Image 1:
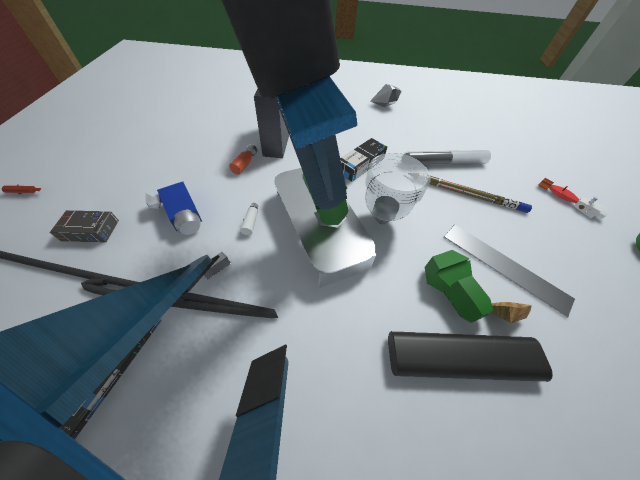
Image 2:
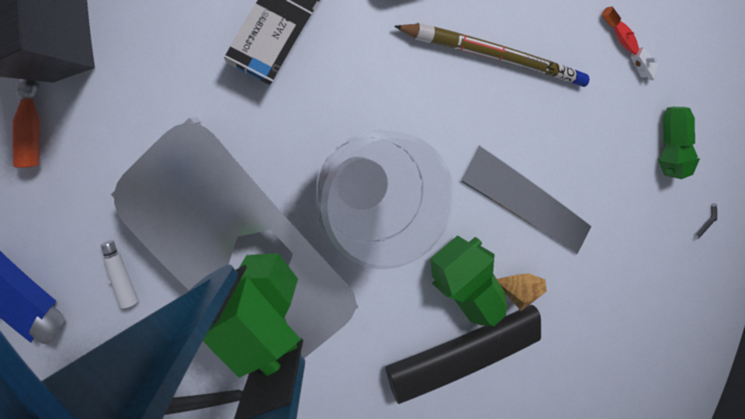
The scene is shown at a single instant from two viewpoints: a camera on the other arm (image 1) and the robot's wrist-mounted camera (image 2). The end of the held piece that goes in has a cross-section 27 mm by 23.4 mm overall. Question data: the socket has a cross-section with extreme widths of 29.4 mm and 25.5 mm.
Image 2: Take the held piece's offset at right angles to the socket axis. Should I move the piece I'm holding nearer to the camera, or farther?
I should move it nearer.
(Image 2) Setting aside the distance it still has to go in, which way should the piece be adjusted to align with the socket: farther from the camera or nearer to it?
Nearer
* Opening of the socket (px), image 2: [260, 260]
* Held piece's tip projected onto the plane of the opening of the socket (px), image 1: [333, 219]
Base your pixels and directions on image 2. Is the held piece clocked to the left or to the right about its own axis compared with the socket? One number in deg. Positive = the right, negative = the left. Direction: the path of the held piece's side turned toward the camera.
4
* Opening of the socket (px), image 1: [330, 215]
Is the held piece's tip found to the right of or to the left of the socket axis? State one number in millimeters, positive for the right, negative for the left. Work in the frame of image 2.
3.8
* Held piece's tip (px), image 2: [270, 271]
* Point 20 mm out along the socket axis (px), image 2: [261, 278]
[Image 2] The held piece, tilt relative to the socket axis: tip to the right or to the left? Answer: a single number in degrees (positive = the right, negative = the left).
15
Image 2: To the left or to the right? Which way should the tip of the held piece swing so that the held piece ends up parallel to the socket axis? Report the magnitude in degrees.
Left, 15°
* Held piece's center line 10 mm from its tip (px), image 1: [331, 209]
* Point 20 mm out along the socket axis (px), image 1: [332, 198]
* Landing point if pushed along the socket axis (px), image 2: [269, 268]
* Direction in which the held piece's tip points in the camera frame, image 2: [-0.02, -0.33, 0.95]
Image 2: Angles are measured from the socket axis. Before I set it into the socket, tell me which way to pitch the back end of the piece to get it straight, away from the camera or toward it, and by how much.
Toward the camera by 5°
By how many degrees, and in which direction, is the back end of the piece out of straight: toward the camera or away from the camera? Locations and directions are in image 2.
5°, away from the camera
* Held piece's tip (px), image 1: [334, 217]
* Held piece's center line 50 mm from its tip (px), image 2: [240, 341]
